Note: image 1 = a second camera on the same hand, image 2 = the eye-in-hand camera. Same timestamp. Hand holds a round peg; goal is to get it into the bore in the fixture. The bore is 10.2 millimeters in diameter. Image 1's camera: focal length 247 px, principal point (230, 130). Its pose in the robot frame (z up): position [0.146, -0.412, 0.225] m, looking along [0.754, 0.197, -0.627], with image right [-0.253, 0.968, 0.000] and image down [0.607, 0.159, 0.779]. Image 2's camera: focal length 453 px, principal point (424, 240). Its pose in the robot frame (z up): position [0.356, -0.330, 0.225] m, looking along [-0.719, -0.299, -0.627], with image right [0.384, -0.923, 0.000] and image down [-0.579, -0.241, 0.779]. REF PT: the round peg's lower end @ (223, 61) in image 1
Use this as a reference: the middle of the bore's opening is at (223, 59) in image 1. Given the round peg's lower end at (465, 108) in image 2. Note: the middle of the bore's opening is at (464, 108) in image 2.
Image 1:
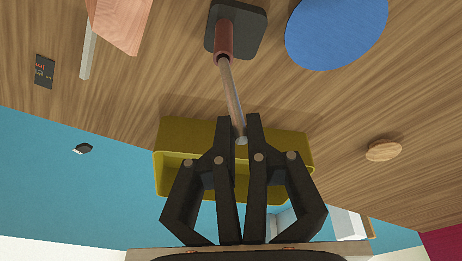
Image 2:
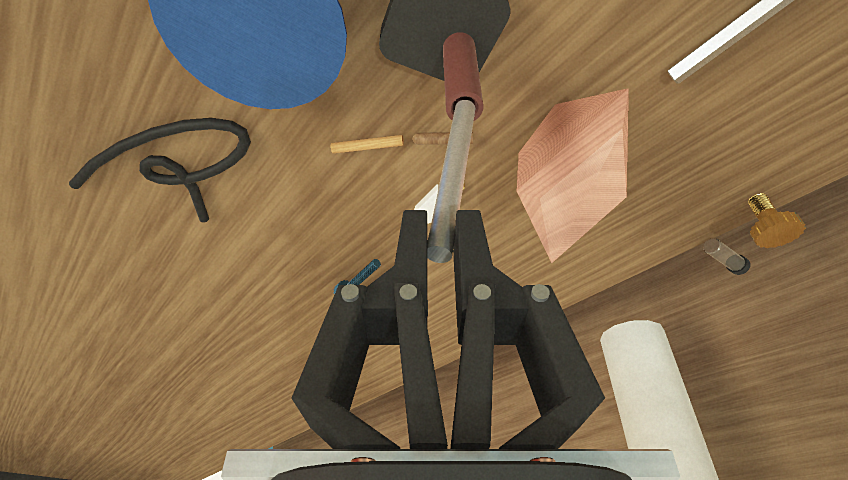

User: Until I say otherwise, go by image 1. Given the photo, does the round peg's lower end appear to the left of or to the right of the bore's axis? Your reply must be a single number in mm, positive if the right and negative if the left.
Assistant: 0.1

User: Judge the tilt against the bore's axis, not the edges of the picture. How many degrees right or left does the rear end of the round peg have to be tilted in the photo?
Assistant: 9° left.

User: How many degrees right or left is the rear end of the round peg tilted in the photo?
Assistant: 9° right.

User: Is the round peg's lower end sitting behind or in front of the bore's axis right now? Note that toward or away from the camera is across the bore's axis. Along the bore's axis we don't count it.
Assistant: behind

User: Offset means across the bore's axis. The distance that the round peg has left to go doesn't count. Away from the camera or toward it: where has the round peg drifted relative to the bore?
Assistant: Away from it

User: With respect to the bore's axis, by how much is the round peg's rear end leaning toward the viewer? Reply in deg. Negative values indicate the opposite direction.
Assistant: 1

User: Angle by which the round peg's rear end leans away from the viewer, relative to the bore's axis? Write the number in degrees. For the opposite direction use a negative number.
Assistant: -1
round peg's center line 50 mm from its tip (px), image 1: (234, 107)
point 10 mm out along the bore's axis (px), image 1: (222, 67)
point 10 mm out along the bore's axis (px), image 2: (466, 122)
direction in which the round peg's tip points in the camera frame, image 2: [0.16, -0.76, 0.62]
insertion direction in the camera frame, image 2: [0.00, -0.78, 0.63]
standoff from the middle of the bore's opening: 1.7 mm
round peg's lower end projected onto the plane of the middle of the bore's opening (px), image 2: (465, 106)
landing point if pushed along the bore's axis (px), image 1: (223, 60)

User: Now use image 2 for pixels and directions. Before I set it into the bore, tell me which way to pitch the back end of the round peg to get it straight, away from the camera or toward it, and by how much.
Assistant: Away from the camera by 2°
